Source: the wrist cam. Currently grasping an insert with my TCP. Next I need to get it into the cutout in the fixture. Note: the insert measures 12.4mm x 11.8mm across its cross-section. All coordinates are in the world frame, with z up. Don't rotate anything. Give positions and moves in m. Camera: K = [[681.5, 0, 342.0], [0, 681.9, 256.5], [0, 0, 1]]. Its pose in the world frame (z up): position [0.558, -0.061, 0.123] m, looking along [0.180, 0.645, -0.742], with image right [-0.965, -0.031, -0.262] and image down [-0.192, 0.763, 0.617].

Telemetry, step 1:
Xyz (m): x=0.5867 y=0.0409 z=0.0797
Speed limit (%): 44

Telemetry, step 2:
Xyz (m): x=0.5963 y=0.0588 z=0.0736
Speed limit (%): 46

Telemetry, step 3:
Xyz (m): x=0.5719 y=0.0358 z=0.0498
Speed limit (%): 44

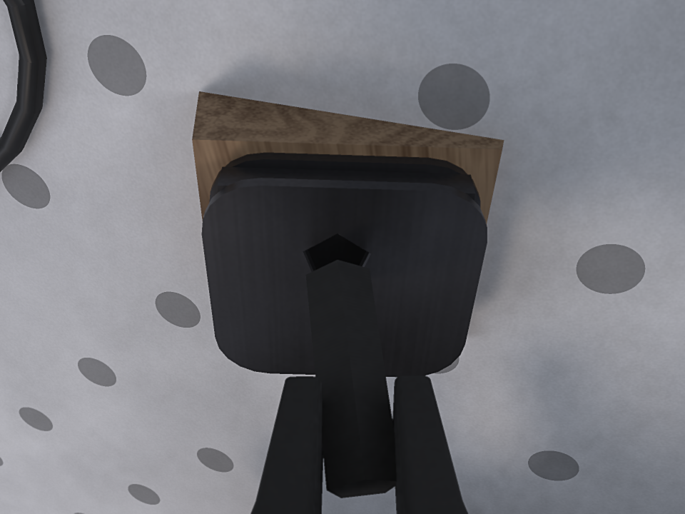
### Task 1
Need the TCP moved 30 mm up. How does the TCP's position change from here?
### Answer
x=0.0000 y=0.0000 z=0.0300
